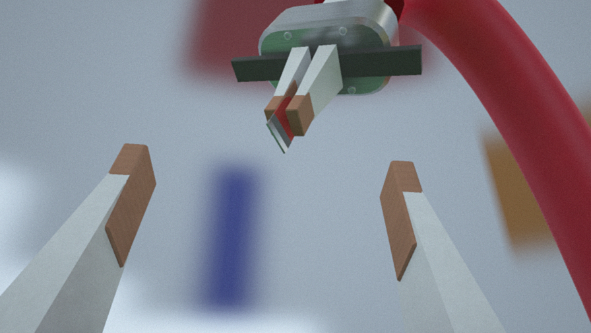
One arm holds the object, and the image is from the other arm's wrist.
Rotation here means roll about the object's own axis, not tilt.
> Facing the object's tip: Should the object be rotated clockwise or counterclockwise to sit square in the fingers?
clockwise

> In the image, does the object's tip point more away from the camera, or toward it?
toward
